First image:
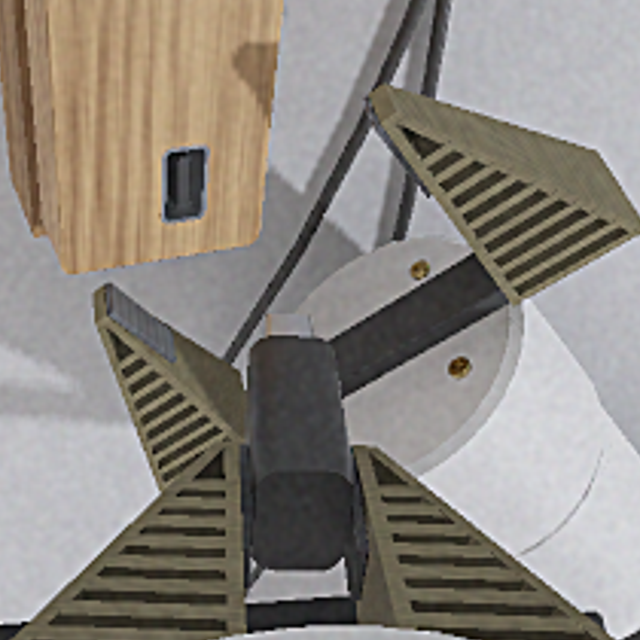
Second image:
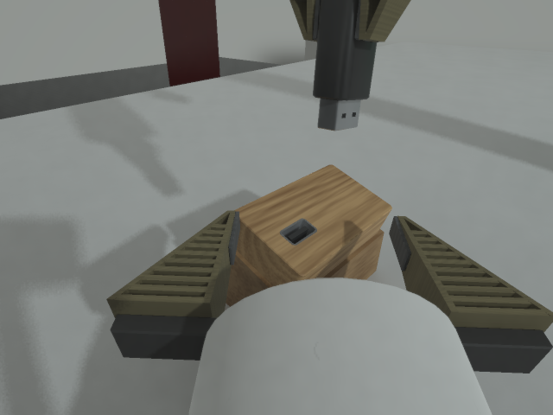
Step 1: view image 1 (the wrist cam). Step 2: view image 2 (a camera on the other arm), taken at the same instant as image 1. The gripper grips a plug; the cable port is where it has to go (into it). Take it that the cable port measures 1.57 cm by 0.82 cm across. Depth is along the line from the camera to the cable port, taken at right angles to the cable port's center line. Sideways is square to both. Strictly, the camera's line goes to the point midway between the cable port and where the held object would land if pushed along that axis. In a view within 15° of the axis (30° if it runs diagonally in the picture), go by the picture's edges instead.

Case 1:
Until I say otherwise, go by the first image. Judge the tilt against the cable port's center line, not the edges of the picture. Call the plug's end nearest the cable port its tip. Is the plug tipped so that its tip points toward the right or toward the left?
Its tip points toward the right.
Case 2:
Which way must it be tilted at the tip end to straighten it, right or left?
left
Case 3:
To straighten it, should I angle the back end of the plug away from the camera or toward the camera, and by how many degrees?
Away from the camera, 17.0 degrees
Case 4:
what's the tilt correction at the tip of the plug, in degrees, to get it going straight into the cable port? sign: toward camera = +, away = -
+17.0°
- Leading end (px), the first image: (285, 352)
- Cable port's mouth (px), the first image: (184, 185)
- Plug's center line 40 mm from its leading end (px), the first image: (299, 513)
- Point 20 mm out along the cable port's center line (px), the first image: (218, 238)
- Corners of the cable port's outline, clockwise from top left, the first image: (166, 153), (205, 147), (201, 215), (164, 221)
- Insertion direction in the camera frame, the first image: [-0.32, -0.68, 0.66]
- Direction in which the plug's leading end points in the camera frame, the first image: [0.03, -0.61, 0.79]
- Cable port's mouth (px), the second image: (298, 231)
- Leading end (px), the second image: (337, 127)
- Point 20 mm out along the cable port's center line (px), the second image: (311, 198)
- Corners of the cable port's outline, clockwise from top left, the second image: (280, 232), (303, 219), (316, 229), (294, 244)
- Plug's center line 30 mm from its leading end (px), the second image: (348, 31)
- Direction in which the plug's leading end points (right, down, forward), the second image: [-0.05, 0.93, 0.38]
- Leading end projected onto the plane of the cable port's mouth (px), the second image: (297, 232)
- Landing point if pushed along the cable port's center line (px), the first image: (184, 188)
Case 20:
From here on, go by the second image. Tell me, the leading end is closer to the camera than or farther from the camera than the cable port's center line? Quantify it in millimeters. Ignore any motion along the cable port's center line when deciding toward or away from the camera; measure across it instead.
Closer, 0.7 mm
